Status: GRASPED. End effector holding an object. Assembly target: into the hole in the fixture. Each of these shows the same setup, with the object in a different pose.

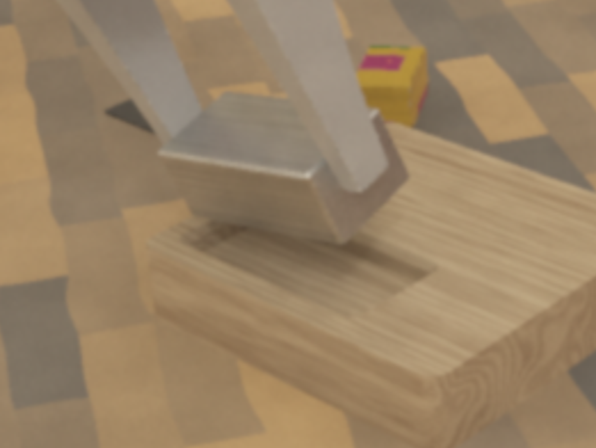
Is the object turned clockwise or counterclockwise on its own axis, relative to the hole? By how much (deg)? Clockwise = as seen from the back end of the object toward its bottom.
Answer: 0.0 degrees

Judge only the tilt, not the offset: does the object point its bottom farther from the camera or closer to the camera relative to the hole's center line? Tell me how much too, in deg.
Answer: Farther, 2.5 degrees

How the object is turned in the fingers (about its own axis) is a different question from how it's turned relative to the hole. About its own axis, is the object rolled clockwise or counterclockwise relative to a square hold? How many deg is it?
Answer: 0.0 degrees

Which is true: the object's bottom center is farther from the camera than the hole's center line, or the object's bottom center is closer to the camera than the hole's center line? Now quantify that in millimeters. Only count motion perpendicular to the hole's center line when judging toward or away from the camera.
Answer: Farther, 7.0 mm

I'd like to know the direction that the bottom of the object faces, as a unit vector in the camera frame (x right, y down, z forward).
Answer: [0.39, 0.77, 0.50]

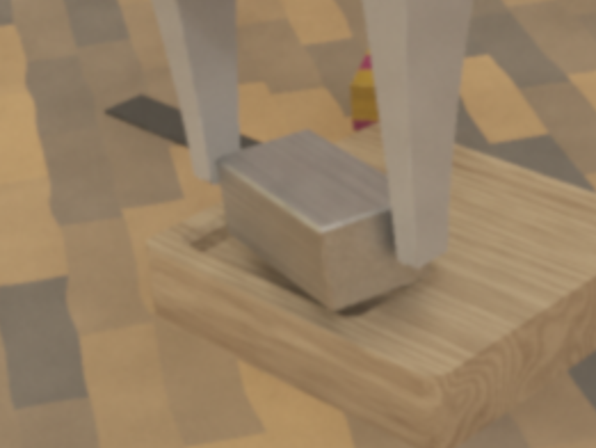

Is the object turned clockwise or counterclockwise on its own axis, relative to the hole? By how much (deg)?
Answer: Clockwise, 17.5 degrees

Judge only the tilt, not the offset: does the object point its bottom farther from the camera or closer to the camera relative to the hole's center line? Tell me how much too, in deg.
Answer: Closer, 4.4 degrees

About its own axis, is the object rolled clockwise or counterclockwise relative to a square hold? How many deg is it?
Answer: Clockwise, 17.5 degrees

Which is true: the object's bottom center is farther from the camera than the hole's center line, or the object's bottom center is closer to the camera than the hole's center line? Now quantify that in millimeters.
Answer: Closer, 8.6 mm

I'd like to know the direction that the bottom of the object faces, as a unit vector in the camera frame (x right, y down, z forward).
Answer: [0.13, 0.90, 0.42]

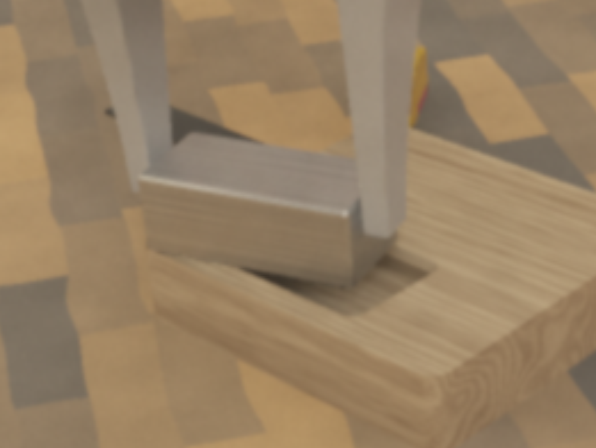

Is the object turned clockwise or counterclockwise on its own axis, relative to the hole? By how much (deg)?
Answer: Counterclockwise, 17.9 degrees

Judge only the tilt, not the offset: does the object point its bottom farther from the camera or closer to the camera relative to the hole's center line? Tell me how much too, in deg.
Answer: 0.0 degrees

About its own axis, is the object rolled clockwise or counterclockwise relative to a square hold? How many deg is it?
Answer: 0.0 degrees

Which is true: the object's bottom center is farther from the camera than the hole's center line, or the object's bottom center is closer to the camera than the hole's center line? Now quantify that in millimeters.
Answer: Farther, 4.7 mm

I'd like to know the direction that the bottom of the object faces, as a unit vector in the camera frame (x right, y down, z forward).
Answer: [0.06, 0.87, 0.48]

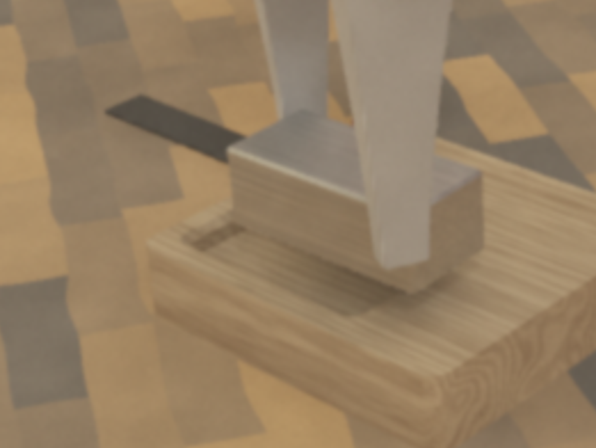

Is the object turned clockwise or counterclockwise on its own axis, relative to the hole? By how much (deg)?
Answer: Counterclockwise, 2.1 degrees

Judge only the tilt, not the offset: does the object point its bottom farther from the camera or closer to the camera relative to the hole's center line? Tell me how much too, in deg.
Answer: Farther, 0.5 degrees

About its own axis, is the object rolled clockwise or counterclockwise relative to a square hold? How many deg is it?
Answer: Counterclockwise, 28.7 degrees

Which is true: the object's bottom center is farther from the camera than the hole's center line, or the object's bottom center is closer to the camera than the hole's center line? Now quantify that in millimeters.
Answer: Closer, 11.5 mm

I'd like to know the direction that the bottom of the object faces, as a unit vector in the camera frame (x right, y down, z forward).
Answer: [0.06, 0.87, 0.49]

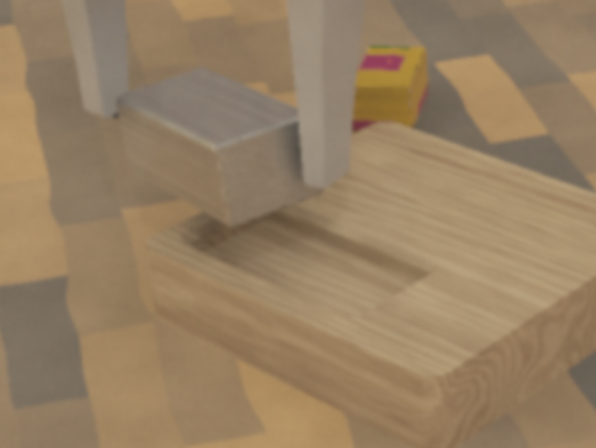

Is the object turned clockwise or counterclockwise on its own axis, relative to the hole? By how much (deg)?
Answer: Clockwise, 14.3 degrees

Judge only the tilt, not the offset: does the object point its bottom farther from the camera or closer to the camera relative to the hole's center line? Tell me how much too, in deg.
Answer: Closer, 5.9 degrees

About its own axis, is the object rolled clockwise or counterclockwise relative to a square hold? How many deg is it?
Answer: Clockwise, 24.3 degrees

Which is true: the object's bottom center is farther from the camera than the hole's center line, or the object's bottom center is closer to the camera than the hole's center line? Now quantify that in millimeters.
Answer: Farther, 18.4 mm

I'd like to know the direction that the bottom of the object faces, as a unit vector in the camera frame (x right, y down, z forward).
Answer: [0.15, 0.91, 0.39]

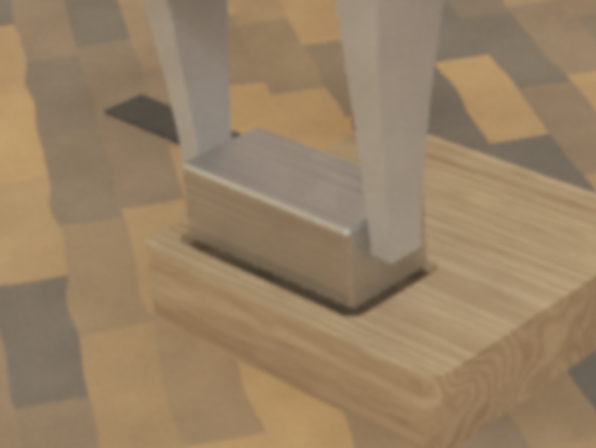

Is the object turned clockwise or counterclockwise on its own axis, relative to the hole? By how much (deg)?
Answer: 0.0 degrees

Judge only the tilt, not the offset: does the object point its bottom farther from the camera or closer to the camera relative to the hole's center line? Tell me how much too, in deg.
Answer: 0.0 degrees

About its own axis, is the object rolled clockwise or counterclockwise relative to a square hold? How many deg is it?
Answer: 0.0 degrees

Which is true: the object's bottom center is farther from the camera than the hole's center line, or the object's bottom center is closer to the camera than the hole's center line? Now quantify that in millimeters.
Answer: 0.0 mm

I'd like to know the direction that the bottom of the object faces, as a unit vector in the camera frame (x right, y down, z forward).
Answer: [0.06, 0.87, 0.48]
